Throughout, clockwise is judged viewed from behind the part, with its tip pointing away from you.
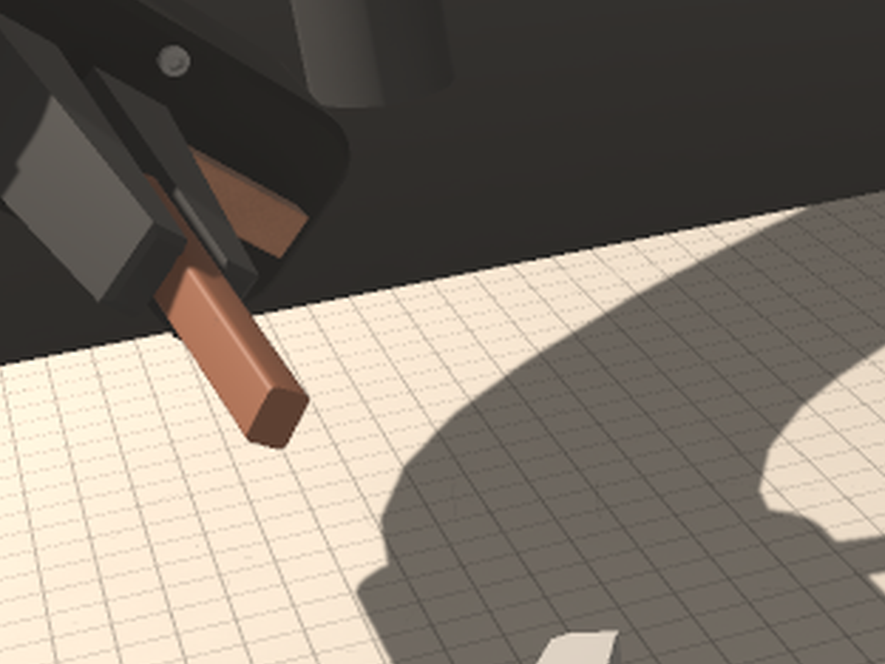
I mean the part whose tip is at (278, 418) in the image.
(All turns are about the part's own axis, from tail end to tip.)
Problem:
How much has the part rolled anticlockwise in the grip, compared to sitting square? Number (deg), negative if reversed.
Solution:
-9.7
